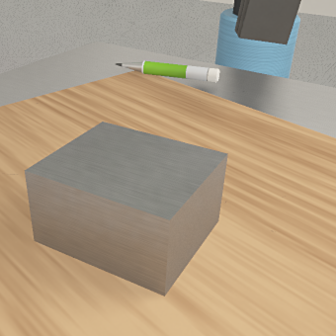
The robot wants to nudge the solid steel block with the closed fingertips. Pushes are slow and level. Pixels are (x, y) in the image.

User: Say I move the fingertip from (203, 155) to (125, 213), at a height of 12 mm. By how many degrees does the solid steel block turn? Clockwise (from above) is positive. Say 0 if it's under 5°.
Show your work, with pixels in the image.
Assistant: In the image, it goes mostly left.
The center of mass is at (129, 197). Projected to the push's height, it's at (129, 209).
The push's line passes through the center of mass.
Pushing left, through the center of mass, slides it with almost no turn.
Answer: 0
